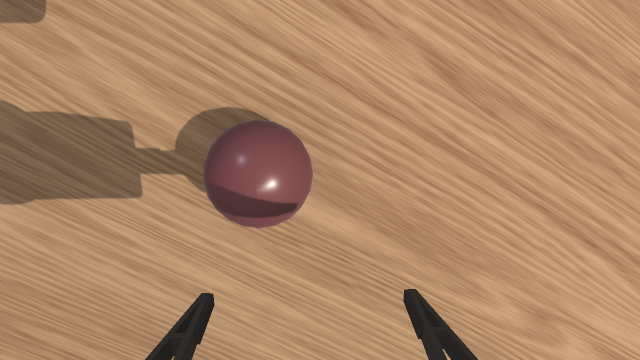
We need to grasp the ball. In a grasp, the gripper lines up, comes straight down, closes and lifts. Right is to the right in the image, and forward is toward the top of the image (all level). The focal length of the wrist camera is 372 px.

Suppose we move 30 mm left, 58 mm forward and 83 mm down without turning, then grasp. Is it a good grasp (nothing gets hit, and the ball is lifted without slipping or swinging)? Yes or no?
No

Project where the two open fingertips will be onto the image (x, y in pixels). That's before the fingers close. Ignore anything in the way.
[183, 112] and [318, 112]

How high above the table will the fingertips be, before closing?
41 mm

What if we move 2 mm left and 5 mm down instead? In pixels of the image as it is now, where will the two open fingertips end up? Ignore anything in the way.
[212, 290] and [395, 286]

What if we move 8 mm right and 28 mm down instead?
[246, 259] and [406, 257]

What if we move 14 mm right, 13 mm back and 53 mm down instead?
[267, 256] and [404, 253]

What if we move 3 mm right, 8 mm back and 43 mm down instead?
[242, 258] and [387, 255]

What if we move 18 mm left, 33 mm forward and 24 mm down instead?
[175, 195] and [351, 192]

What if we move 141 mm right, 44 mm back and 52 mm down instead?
[497, 302] and [623, 300]

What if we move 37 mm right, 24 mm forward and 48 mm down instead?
[310, 193] and [457, 191]
